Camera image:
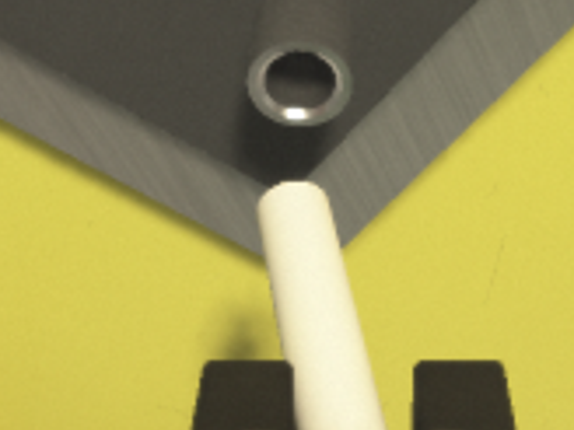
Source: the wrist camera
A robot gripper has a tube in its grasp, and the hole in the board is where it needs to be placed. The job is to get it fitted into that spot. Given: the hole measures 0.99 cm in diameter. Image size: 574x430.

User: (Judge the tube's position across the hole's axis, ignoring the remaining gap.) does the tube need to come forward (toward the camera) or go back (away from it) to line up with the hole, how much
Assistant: forward, 3.9 mm
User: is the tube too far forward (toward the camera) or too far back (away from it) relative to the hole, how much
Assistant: too far back, 3.9 mm
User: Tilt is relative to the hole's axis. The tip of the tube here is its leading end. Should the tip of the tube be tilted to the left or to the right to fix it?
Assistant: The tip should be tilted to the right.
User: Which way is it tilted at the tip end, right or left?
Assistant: left
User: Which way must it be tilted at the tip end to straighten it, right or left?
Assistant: right
